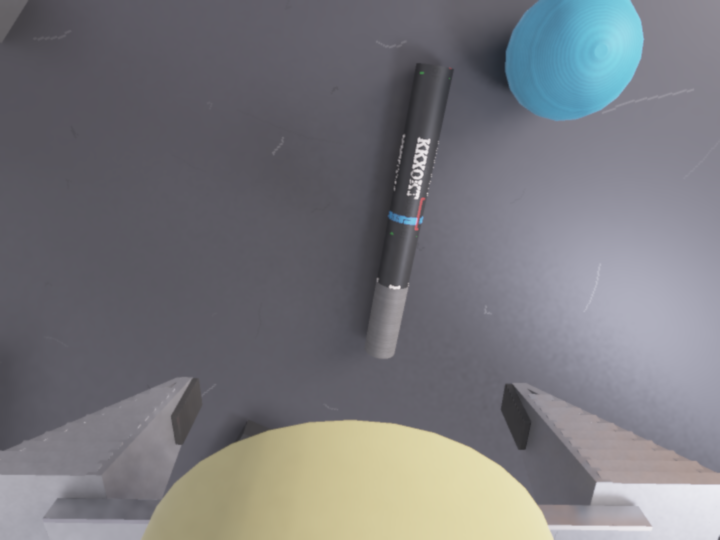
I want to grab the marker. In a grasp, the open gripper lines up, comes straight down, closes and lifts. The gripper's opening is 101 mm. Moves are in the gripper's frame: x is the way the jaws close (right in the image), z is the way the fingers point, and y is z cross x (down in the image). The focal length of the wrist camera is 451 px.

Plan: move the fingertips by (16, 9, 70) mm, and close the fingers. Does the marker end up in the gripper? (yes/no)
no
